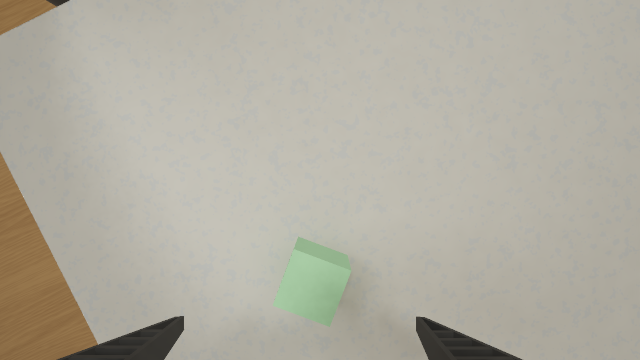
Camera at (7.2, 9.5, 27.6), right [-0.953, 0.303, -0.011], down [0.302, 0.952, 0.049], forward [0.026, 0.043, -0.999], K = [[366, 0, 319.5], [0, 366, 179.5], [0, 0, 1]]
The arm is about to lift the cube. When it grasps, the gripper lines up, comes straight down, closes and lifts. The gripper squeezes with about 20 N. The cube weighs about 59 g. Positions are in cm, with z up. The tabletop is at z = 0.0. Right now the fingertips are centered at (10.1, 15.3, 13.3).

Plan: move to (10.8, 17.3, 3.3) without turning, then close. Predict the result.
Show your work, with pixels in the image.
Open fingertips: (238, 288) and (376, 288)
Their height above the table: 3.3 cm
Way in: clear.
The fingers overlap it by 0.7 cm from their tips.
Width at the pads: 4.5 cm
Once gripped, the pads press on it about 20° from head-on.
Weight: about 59 g
Center of mass: (312, 278), 0.3 cm horizontally from the middle of where it's gripped
The pads can hold that.
Answer: It's held firmly, and lifts cleanly.

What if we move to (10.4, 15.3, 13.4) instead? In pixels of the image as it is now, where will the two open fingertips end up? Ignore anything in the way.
(174, 326) and (408, 327)

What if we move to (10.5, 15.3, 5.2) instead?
(227, 268) and (376, 268)

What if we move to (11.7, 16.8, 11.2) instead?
(177, 342) and (379, 343)

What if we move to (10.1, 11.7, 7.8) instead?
(200, 217) and (371, 216)

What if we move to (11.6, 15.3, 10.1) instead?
(178, 303) and (369, 303)

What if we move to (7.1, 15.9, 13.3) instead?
(258, 313) and (491, 313)

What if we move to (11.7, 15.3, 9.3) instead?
(182, 298) and (364, 299)

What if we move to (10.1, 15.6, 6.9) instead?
(227, 278) and (389, 278)
